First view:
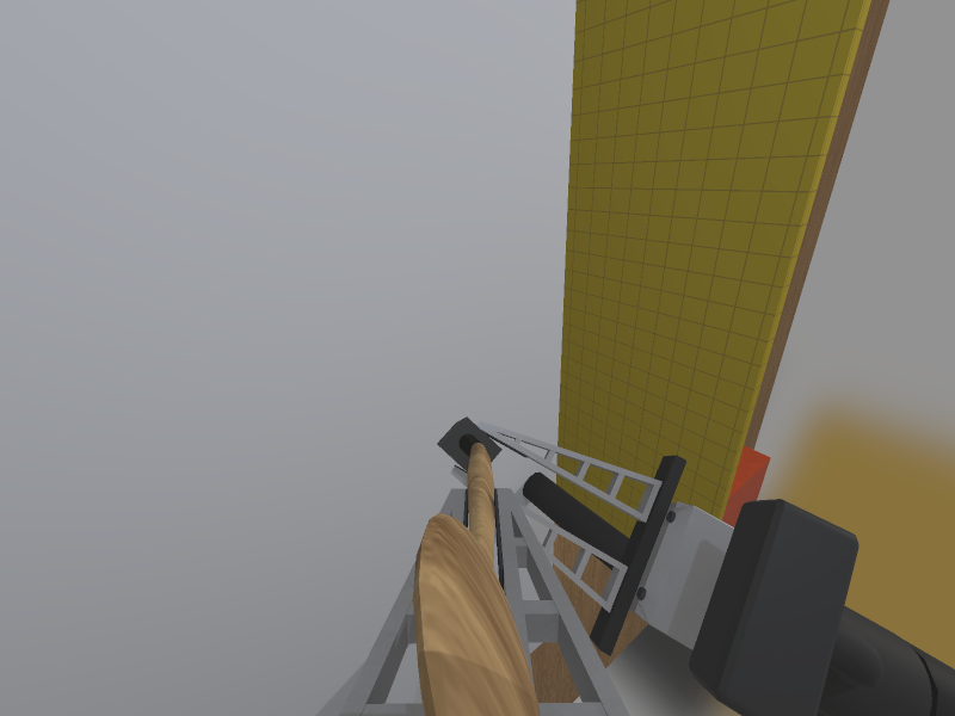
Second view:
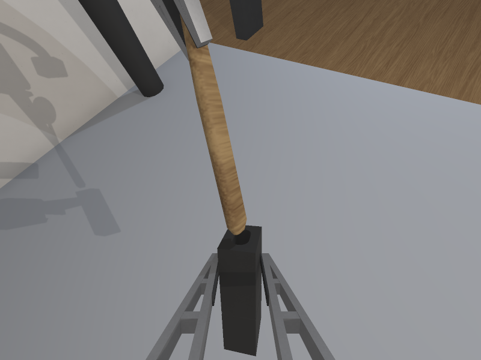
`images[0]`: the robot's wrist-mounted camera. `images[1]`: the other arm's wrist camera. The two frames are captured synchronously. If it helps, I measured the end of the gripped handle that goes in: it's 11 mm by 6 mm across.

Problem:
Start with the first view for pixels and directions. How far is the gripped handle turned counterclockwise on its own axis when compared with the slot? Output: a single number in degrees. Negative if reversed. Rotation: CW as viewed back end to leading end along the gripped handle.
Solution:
-21
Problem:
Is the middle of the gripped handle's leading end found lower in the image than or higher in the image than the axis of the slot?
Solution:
Lower
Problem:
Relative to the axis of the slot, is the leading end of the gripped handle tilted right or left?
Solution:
Right
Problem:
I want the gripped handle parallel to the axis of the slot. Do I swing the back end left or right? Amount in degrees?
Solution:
8 degrees right
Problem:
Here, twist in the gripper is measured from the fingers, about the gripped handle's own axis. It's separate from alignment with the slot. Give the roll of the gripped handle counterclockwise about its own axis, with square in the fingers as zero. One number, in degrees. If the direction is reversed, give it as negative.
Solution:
26
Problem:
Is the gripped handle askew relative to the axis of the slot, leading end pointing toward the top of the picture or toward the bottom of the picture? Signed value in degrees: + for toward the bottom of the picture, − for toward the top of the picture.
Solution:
-7
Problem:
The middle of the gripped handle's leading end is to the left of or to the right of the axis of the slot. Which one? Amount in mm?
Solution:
3.0 mm right
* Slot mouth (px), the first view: x=472, y=447
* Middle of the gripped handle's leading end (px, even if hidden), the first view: x=480, y=454
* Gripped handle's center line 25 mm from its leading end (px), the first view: x=480, y=464
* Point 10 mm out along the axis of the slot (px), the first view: x=475, y=447
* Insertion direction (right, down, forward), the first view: [-0.13, 0.20, 0.97]
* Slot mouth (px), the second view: x=241, y=236
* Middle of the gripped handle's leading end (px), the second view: x=238, y=231
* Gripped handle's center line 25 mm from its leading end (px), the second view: x=226, y=177
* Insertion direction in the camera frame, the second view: [0.02, 0.96, 0.29]
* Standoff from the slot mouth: 5.4 mm
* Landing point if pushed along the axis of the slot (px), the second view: x=239, y=241
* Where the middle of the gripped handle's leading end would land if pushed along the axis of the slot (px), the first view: x=479, y=453
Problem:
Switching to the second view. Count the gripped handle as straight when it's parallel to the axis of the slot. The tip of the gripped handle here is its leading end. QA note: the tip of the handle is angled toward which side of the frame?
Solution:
Right
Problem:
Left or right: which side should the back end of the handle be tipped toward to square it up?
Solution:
Right
